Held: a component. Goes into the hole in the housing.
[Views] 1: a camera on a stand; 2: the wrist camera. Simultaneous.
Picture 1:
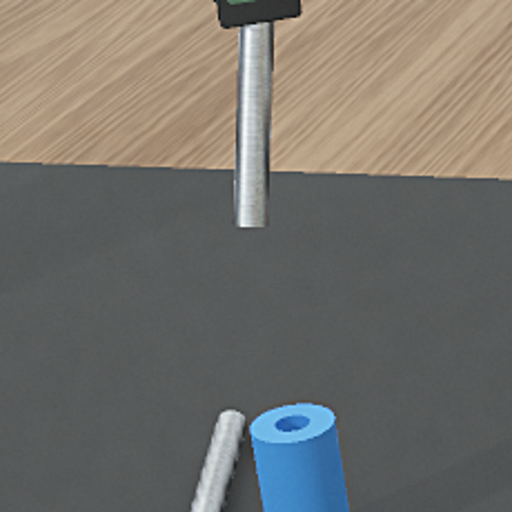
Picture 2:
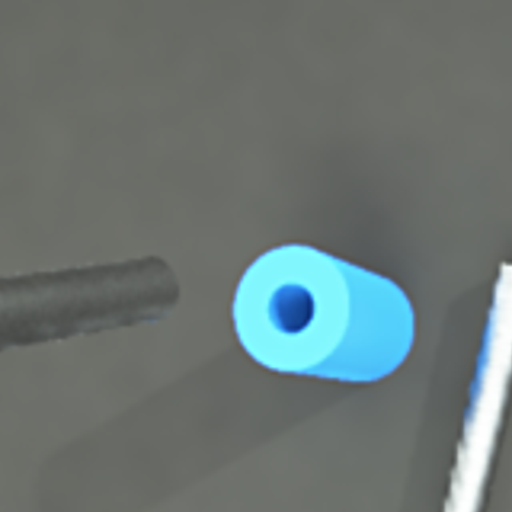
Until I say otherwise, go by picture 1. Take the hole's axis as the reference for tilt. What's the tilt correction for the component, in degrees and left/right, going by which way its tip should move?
11° right
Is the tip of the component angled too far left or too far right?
Too far left
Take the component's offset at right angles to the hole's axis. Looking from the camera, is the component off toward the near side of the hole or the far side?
Far side
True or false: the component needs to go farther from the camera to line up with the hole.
False
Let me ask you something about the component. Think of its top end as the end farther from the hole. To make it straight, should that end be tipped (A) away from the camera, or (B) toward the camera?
B
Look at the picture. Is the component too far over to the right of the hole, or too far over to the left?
left
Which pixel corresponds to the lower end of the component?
(250,224)
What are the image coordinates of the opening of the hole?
(292,423)
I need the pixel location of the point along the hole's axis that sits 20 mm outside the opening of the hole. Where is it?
(278,335)
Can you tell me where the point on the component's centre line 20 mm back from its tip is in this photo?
(253,124)
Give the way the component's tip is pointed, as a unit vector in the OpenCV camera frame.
[-0.05, 0.97, 0.25]
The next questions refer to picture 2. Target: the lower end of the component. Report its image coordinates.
(153,288)
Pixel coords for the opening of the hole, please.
(291,308)
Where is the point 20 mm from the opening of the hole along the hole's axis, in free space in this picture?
(231,292)
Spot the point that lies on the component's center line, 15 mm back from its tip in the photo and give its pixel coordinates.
(57,304)
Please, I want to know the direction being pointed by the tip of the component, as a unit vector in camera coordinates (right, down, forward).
[0.54, -0.21, 0.81]
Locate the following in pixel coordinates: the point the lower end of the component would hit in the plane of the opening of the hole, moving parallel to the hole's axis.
(302,324)
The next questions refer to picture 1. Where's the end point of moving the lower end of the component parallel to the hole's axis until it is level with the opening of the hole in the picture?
(282,420)
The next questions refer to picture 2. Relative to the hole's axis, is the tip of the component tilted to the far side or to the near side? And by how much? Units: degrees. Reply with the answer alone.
8 degrees to the near side
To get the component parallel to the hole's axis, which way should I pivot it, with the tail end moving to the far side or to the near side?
Near side
